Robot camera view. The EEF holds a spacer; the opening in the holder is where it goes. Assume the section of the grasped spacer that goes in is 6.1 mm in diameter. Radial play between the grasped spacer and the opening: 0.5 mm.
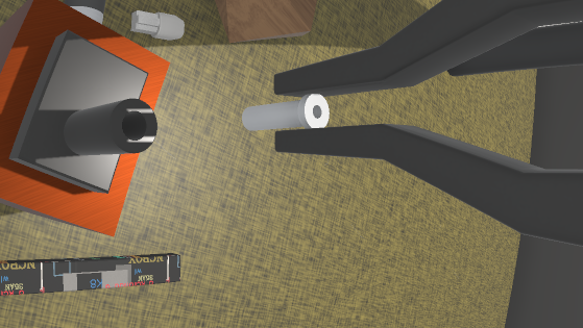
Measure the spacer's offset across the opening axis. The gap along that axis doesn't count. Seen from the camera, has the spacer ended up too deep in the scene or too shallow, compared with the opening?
Too deep
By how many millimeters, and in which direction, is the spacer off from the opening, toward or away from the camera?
23 mm away from the camera
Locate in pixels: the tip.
[251, 118]
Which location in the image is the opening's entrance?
[134, 125]
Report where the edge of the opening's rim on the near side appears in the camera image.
[122, 127]
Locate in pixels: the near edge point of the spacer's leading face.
[242, 119]
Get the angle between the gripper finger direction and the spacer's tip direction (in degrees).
0°
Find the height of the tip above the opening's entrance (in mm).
19 mm
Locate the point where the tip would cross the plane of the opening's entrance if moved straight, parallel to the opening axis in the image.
[206, 123]
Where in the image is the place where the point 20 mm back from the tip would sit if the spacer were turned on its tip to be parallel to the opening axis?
[309, 112]
